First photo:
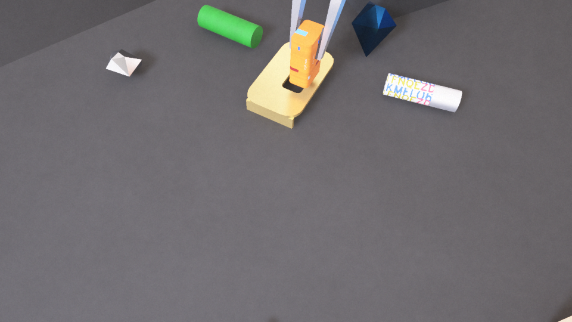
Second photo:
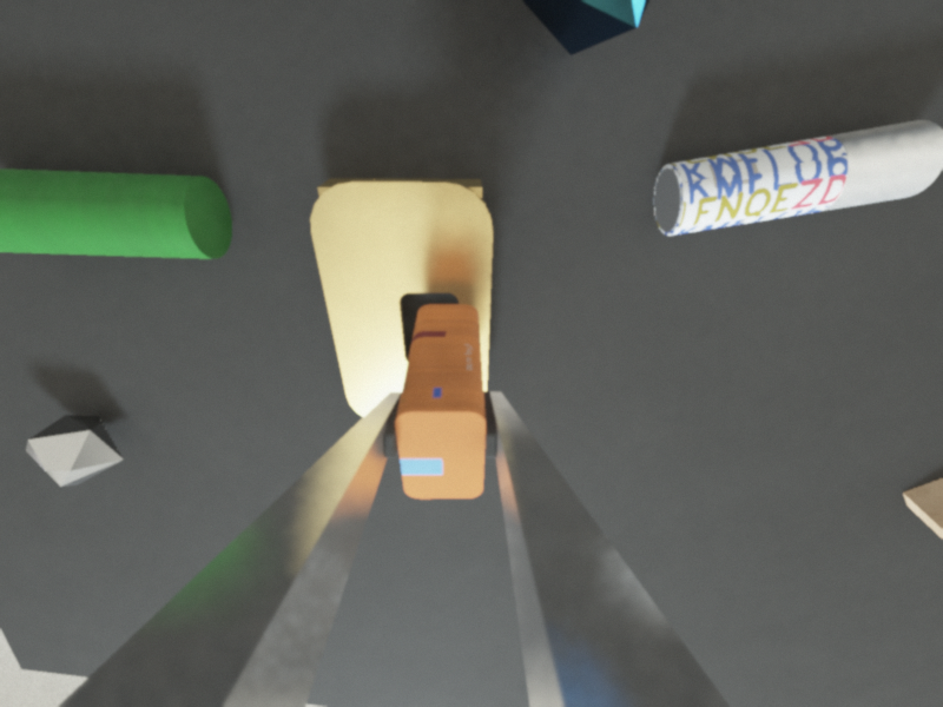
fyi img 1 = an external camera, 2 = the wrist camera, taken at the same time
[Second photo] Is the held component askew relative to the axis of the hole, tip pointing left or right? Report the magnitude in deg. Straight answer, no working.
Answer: Right, 0.1°

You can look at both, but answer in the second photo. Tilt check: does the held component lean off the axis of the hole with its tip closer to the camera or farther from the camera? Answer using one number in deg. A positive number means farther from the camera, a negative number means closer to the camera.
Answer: 0.0

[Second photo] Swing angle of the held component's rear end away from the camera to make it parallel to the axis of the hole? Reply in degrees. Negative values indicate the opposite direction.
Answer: 0.0

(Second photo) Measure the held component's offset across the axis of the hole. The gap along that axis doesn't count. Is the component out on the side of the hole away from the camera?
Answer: No

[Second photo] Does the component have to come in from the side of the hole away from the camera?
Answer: No
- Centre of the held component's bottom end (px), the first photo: (304, 75)
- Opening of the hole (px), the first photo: (297, 80)
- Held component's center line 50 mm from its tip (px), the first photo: (308, 32)
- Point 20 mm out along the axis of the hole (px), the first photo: (298, 64)
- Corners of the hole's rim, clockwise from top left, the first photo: (294, 66), (313, 74), (299, 94), (280, 86)
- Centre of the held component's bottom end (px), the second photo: (449, 344)
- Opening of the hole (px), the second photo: (430, 331)
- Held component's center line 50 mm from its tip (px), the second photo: (442, 458)
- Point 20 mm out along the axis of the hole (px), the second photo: (426, 363)
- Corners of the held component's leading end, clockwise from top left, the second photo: (416, 304), (479, 304), (477, 378), (422, 378)
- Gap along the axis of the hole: 9.4 mm
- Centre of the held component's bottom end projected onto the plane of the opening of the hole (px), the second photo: (449, 329)
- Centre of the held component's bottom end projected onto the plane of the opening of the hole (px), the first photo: (303, 82)
